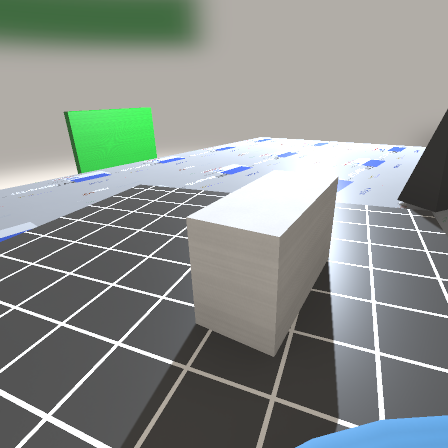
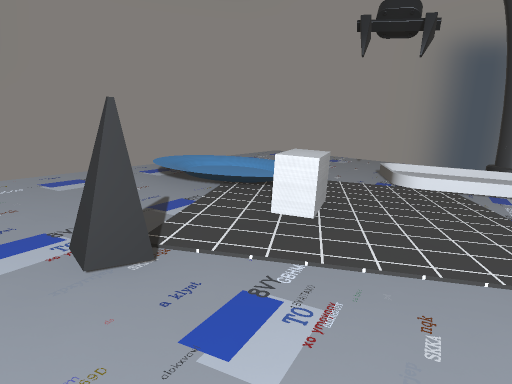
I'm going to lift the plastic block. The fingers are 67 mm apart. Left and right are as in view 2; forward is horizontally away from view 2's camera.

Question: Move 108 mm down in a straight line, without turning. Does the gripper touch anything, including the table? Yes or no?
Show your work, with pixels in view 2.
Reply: Path of the gripper's tip: (390, 55) to (379, 142)
Height above the table: 174 mm to 66 mm
Nothing is in the way.
Answer: No
